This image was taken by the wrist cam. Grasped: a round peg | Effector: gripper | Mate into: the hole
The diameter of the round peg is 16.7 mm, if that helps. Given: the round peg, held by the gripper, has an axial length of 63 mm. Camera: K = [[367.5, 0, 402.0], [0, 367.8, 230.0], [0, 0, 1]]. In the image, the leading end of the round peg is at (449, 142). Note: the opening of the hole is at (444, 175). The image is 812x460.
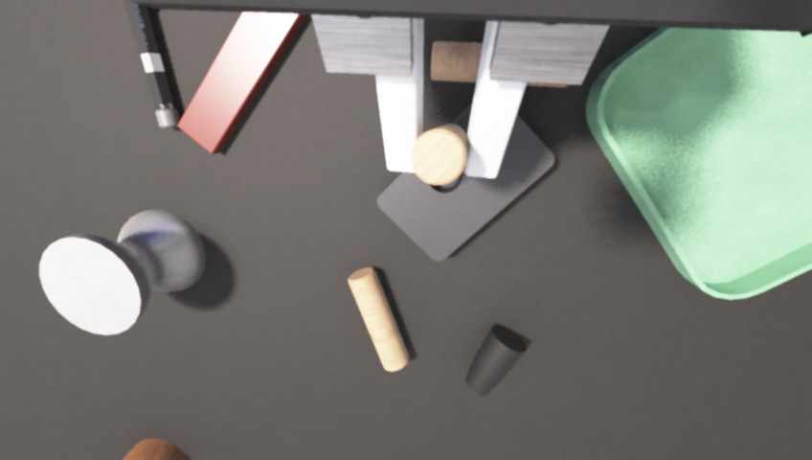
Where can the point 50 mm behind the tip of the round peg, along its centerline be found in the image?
(441, 153)
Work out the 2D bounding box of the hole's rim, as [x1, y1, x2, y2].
[427, 157, 462, 192]
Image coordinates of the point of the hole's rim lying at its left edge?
(427, 175)
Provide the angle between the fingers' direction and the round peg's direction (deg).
45 degrees
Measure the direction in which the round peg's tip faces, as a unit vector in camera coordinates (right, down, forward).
[0.17, -0.30, 0.94]
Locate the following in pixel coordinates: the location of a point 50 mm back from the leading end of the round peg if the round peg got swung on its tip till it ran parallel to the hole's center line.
(450, 155)
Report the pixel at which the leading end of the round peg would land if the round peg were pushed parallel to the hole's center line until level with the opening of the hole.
(449, 141)
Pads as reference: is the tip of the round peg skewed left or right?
Right
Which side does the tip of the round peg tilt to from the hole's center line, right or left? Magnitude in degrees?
Right, 3 degrees
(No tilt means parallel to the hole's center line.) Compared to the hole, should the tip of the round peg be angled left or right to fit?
Left.
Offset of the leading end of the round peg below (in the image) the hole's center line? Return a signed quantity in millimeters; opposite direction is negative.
-17
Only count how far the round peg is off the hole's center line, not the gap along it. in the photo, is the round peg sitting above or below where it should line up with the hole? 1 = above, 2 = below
1
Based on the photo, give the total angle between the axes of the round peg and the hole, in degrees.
4 degrees
